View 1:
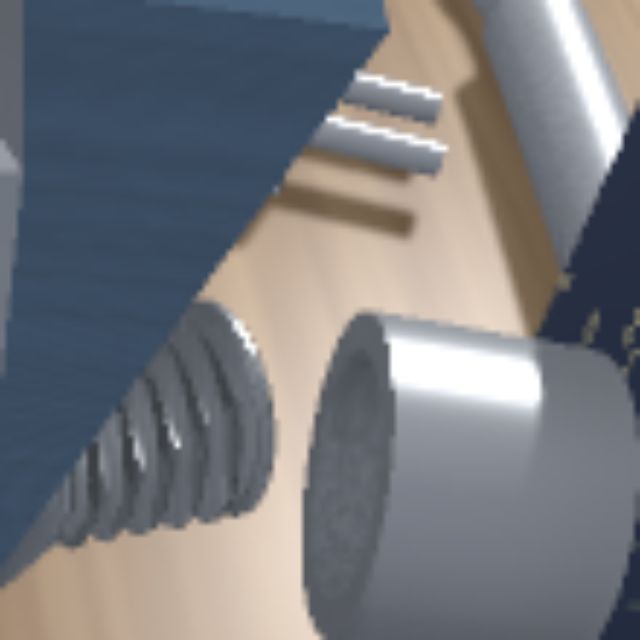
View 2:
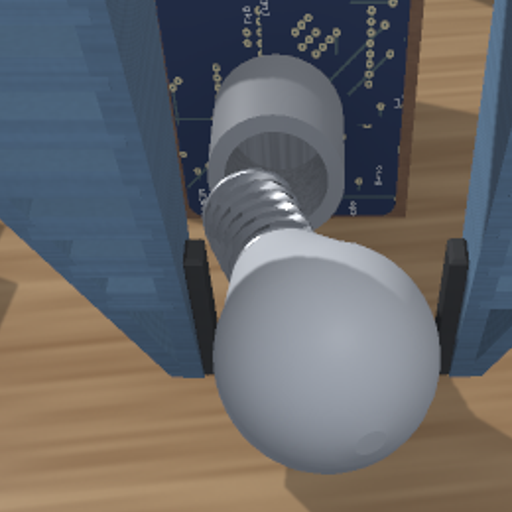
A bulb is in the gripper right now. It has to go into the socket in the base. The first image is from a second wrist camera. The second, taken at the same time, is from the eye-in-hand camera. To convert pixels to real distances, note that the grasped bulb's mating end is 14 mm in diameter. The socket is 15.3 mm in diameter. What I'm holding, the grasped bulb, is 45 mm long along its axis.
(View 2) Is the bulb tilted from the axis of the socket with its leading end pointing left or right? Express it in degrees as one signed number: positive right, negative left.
-21
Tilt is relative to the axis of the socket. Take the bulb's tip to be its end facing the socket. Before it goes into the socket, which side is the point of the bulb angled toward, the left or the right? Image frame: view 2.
It's angled toward the left.
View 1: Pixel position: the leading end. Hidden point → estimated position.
(226, 407)
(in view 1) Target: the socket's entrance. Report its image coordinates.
(344, 474)
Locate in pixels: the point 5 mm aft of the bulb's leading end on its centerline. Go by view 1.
(152, 418)
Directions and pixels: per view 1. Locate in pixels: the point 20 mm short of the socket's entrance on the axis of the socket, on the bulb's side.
(16, 431)
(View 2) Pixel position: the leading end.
(246, 210)
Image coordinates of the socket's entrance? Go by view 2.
(276, 180)
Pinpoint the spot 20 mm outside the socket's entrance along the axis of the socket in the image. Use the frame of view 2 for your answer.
(272, 273)
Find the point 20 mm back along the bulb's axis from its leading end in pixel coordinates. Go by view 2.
(296, 303)
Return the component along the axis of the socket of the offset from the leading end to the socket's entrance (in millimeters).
7 mm
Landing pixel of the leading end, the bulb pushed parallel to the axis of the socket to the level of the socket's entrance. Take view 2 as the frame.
(248, 178)
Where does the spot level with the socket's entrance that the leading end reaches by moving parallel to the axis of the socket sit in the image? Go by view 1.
(340, 423)
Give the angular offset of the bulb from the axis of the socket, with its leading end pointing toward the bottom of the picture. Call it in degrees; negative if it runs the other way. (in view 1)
-15
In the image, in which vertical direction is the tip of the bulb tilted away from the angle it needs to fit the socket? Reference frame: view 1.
Up
